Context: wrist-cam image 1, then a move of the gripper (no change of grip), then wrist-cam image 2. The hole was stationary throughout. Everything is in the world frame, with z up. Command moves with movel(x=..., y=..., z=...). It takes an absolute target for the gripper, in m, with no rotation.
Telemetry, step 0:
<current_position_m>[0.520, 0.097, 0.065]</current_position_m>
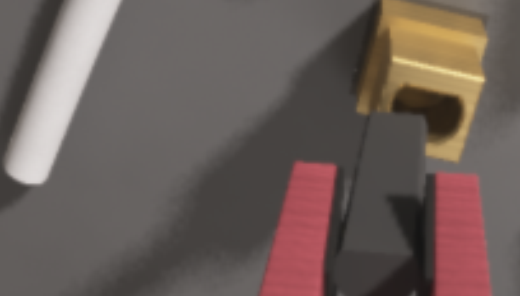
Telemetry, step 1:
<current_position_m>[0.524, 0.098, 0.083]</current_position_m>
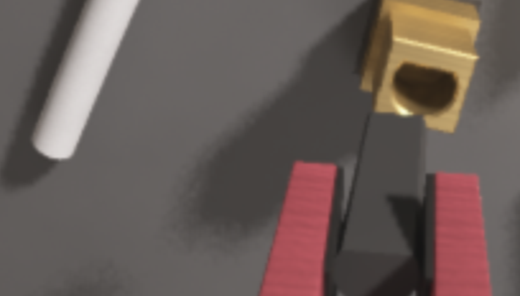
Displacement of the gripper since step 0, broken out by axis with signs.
[0.004, 0.001, 0.018]
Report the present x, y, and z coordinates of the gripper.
[0.524, 0.098, 0.083]
